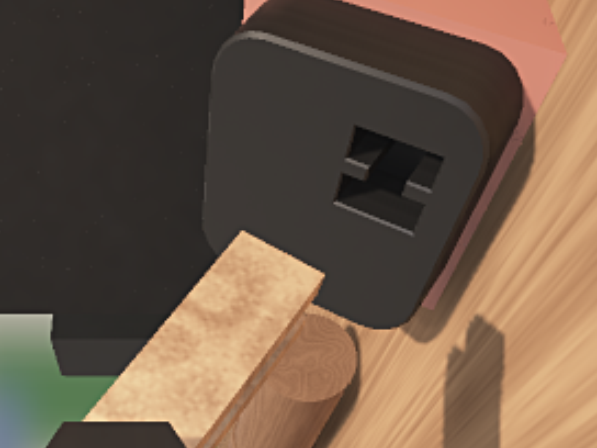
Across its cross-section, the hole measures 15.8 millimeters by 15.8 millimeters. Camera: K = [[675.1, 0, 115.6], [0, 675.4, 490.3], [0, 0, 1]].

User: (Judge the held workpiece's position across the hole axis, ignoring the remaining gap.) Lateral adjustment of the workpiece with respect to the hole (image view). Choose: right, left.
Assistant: Right

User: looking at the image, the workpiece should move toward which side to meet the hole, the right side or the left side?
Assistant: the right side

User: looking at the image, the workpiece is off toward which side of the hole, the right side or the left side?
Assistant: the left side

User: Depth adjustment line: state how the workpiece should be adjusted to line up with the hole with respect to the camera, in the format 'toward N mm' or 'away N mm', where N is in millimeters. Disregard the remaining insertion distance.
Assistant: away 5 mm

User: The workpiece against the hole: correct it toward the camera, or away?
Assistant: away

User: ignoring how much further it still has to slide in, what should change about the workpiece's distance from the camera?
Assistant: make it farther

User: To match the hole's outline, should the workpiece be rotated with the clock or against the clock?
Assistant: against

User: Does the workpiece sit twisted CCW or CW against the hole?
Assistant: It sits twisted 5° CW.

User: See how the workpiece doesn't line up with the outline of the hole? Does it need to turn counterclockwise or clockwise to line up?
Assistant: counterclockwise
